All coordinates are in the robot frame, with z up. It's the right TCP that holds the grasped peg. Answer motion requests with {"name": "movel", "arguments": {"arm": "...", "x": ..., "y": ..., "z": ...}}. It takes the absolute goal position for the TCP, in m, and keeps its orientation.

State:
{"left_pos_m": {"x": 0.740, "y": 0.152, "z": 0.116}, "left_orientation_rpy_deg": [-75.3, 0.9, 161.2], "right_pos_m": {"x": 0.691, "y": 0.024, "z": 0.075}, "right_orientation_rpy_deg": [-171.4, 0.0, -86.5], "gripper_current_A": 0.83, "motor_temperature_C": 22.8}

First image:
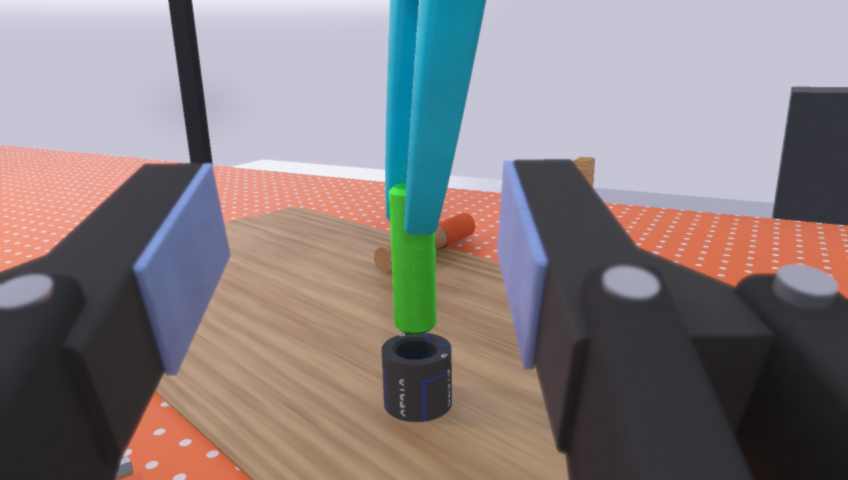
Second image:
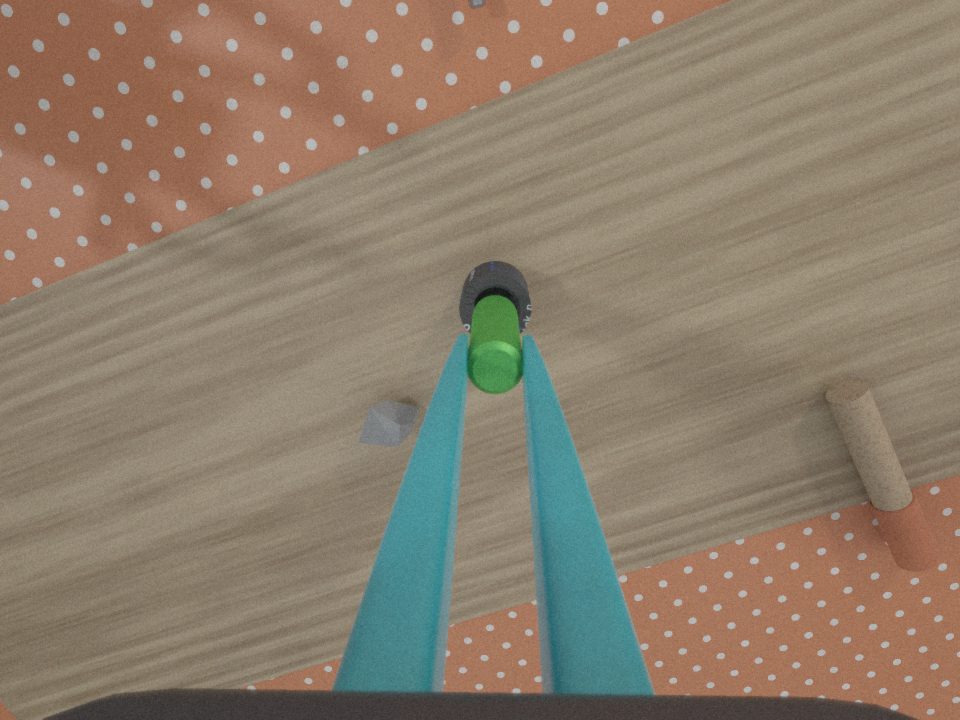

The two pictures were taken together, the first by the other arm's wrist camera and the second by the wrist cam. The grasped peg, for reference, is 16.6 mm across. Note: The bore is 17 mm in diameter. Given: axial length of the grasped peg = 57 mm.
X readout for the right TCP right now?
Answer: 0.691 m

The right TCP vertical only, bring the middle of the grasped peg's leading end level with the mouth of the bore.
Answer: {"name": "movel", "arguments": {"arm": "right", "x": 0.691, "y": 0.024, "z": 0.066}}

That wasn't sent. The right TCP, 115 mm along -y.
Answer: {"name": "movel", "arguments": {"arm": "right", "x": 0.691, "y": -0.091, "z": 0.075}}

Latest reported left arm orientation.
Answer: [-75.3, 0.9, 161.2]
